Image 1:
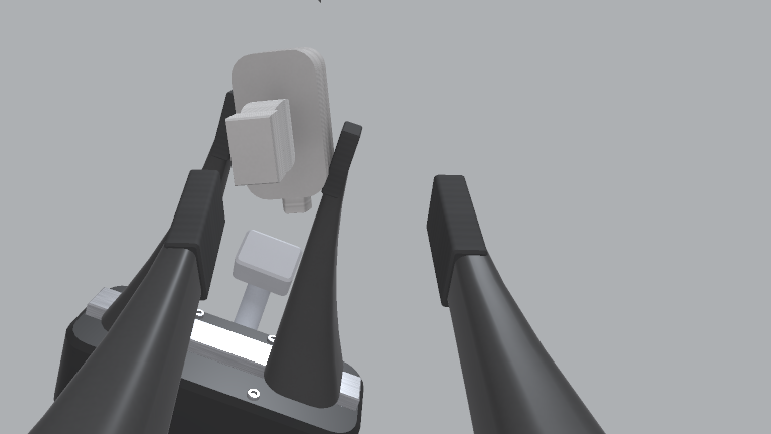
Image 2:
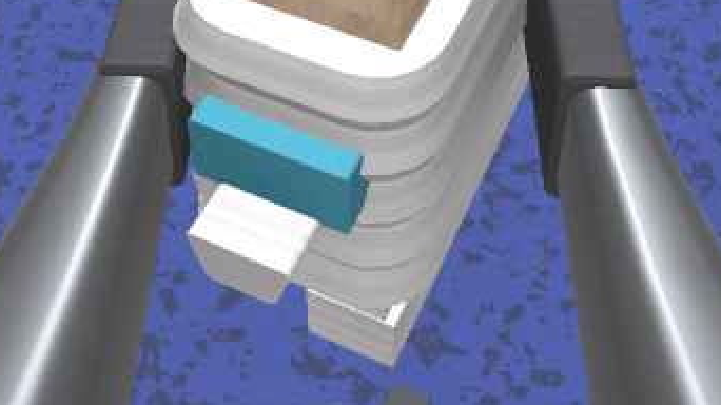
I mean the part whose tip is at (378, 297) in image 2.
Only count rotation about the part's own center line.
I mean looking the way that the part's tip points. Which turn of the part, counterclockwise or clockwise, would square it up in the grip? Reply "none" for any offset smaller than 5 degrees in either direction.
counterclockwise
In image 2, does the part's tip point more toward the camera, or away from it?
away
